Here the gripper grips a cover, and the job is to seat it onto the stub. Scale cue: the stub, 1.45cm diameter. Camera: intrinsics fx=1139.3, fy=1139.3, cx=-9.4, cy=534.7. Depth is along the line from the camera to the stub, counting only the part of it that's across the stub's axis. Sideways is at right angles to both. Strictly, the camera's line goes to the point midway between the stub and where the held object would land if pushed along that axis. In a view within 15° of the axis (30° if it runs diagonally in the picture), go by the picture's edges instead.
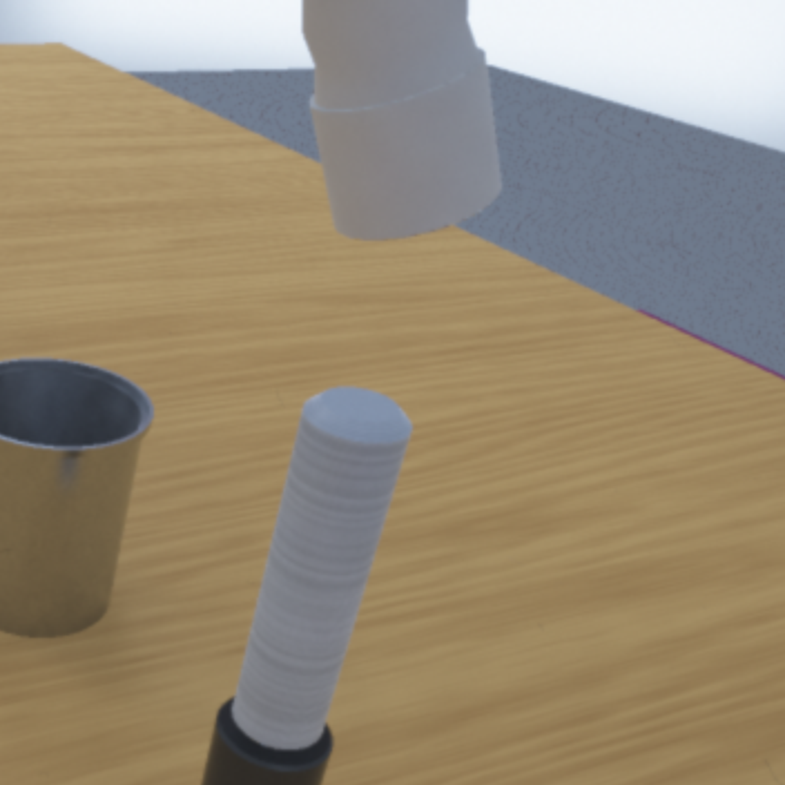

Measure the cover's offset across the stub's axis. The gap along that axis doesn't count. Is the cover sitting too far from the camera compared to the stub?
Yes

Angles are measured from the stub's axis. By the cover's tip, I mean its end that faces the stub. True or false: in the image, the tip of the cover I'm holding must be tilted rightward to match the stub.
False

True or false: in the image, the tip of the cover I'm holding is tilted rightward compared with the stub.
True
